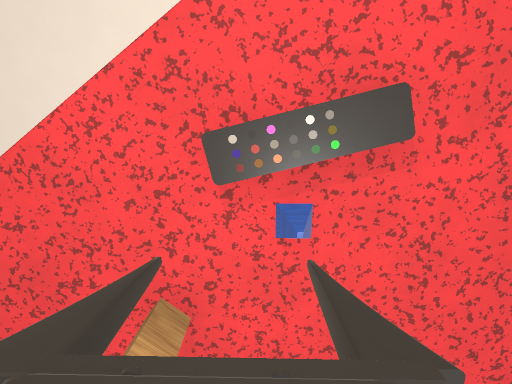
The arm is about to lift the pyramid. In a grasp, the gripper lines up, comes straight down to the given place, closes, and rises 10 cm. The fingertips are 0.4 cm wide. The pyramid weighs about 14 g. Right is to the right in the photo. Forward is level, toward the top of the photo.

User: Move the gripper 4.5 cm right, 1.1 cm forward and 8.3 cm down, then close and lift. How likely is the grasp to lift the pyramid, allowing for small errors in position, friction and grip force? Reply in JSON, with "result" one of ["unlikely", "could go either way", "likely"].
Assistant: {"result": "unlikely"}
